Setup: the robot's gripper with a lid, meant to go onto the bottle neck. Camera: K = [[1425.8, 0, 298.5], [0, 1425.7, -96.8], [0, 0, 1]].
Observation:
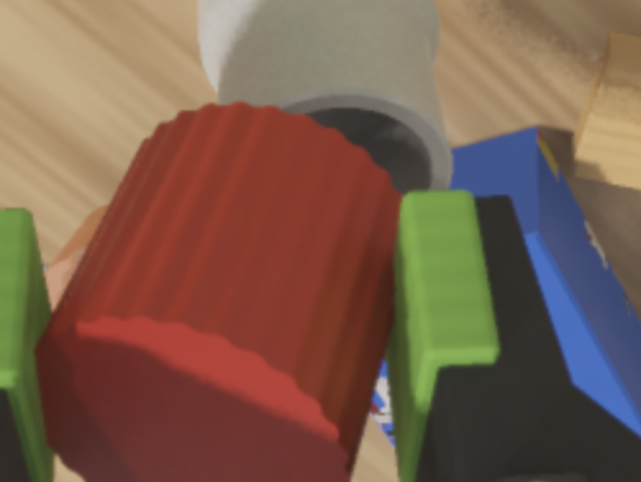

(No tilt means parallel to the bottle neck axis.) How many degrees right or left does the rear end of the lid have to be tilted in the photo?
19° right.
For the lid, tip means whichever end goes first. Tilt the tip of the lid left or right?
Left
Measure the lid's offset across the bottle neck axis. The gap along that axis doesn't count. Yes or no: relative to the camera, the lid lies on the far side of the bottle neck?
No
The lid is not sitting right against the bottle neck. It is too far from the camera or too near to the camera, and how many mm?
Too near to the camera, by 2.7 mm.
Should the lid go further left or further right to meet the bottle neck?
right
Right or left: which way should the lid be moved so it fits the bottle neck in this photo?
right
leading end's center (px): [269, 214]
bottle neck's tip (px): [337, 178]
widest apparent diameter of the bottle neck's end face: 224 px
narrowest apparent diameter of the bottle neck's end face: 159 px
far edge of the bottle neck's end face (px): [343, 255]
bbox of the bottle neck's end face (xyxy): [225, 94, 448, 255]
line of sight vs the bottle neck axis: 46 degrees
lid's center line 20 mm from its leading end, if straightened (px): [282, 398]
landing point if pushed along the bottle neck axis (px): [266, 165]
